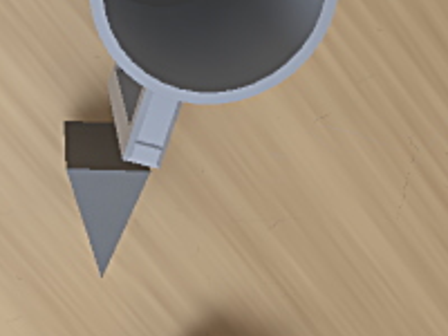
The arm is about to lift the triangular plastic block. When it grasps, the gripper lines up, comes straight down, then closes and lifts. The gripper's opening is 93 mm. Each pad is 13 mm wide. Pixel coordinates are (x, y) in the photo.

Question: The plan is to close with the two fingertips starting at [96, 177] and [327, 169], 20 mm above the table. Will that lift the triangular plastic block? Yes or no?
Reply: No
